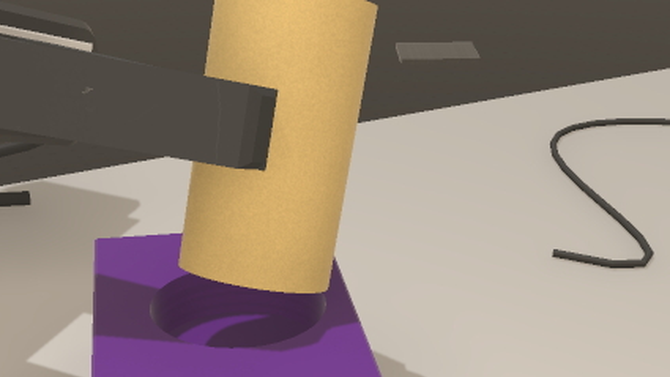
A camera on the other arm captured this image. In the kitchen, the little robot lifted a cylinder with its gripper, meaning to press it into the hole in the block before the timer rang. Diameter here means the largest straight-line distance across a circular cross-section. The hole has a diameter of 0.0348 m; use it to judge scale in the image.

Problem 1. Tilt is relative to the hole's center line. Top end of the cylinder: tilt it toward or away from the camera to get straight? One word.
toward

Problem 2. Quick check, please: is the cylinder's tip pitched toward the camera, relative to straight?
Yes

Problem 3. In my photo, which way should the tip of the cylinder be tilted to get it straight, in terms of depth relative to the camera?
Away from the camera

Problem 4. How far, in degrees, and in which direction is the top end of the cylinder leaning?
11° to the right

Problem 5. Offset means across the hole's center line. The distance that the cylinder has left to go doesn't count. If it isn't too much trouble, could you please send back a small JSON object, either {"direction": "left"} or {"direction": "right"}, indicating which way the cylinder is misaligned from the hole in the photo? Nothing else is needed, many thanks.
{"direction": "right"}

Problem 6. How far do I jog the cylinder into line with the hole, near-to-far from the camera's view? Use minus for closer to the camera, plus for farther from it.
-1.5 mm

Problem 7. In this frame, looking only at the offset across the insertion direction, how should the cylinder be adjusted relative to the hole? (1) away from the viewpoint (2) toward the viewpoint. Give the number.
2
